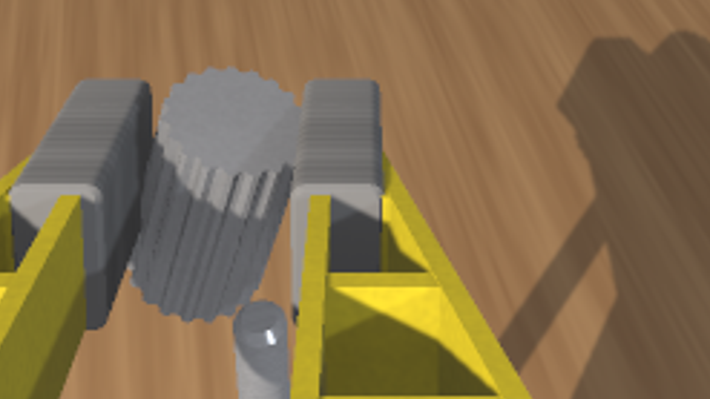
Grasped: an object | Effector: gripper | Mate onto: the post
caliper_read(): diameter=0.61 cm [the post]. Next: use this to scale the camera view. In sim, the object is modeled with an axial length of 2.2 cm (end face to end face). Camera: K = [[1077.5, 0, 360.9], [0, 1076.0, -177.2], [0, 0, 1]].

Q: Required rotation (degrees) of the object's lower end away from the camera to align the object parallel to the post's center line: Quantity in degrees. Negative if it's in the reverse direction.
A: -3
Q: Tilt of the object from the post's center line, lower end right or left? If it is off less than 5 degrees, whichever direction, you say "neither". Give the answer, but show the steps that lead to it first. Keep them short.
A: Lower end at [194, 261]
20 mm back along its center line: [233, 130]
If it were straight, that would be at [180, 123]
The difference has a component of 52.4 px right
At about 9.96 px/mm, that's 52.4 / 9.96 = 5.3 mm
Its back end leans asin(5.3 / 20) = 15° that way, so its lower end points left
=> Left
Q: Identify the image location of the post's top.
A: [259, 317]
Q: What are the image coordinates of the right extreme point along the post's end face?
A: [277, 314]
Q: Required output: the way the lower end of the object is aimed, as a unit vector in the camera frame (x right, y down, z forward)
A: [-0.27, 0.85, 0.45]
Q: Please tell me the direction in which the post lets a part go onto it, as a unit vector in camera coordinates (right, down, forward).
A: [0.00, 0.89, 0.45]
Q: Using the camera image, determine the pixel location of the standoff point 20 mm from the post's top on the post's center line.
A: [251, 185]
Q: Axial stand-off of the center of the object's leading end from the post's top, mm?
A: 7.5 mm
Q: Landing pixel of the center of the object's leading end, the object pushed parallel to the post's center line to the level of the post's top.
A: [199, 308]
